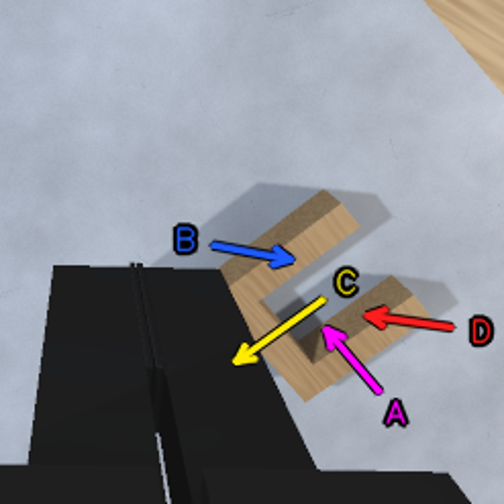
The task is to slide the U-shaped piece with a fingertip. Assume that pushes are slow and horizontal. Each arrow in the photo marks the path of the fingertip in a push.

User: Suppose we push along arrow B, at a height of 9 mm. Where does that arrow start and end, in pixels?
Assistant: From (213, 245) to (290, 259)

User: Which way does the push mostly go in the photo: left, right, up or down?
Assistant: right

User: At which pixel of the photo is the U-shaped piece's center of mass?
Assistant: (302, 305)

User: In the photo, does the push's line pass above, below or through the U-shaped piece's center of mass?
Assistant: Above it

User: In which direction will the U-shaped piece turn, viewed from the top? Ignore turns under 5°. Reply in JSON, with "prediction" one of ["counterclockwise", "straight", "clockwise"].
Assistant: {"prediction": "clockwise"}
